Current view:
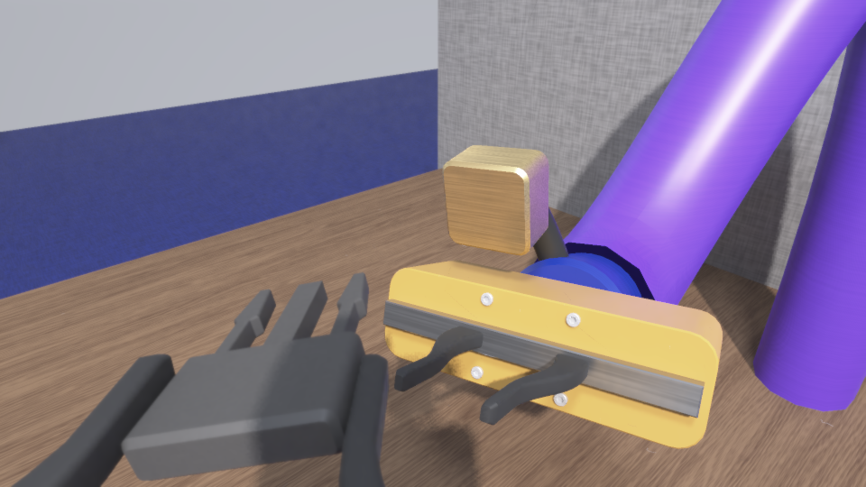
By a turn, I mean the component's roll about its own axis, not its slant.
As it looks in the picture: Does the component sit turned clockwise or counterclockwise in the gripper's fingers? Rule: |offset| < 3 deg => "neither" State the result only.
Counterclockwise
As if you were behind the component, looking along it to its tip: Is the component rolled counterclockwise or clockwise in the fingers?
Counterclockwise
